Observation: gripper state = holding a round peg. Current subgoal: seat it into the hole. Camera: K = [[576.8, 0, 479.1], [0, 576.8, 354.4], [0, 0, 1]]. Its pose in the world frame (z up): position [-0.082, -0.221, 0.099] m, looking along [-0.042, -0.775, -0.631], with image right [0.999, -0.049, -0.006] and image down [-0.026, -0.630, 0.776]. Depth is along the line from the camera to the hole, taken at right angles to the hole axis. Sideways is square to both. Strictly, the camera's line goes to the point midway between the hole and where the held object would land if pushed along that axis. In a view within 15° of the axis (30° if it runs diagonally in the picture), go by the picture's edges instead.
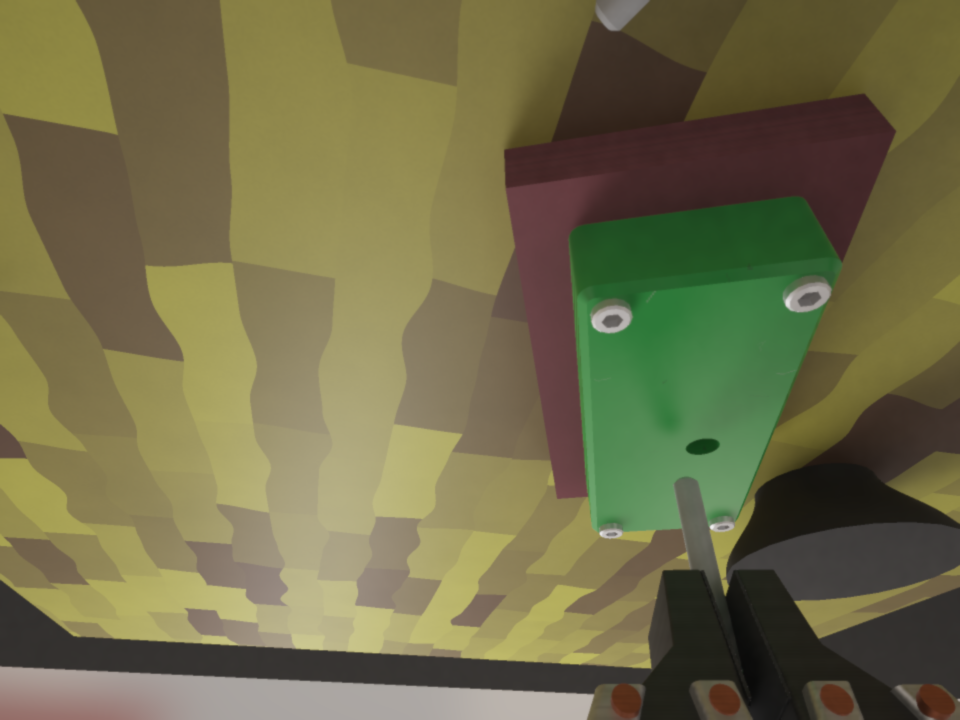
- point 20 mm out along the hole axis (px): [725, 529]
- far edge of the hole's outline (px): [704, 454]

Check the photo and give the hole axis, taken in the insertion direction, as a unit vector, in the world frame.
[0.00, 0.00, -1.00]
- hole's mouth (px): [702, 446]

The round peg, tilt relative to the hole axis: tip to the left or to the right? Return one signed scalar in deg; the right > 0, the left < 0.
1

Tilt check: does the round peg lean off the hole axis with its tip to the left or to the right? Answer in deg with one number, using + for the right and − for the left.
1

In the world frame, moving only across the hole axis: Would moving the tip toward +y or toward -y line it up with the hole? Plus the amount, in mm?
+y, 3.3 mm
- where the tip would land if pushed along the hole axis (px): [678, 454]
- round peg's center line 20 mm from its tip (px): [704, 567]

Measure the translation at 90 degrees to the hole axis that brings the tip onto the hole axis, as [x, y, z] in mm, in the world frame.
[4.8, 3.3, 0.0]
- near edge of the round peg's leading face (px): [683, 476]
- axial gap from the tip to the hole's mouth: 6.8 mm
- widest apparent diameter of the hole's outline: 35 px
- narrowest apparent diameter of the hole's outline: 16 px

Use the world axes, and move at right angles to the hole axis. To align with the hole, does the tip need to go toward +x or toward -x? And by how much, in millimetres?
+x, 4.8 mm
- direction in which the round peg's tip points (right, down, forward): [0.02, -0.78, 0.63]

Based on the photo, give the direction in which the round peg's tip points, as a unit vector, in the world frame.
[0.02, 0.01, -1.00]
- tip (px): [684, 480]
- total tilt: 1°
